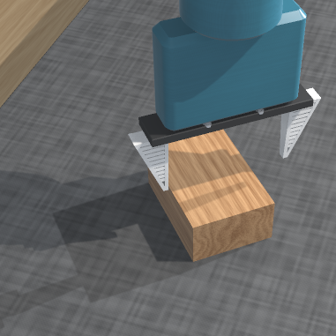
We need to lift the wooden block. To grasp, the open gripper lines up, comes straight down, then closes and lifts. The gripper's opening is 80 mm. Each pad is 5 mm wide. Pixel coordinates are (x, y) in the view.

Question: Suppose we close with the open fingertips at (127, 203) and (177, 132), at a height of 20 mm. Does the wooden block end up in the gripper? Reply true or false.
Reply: false
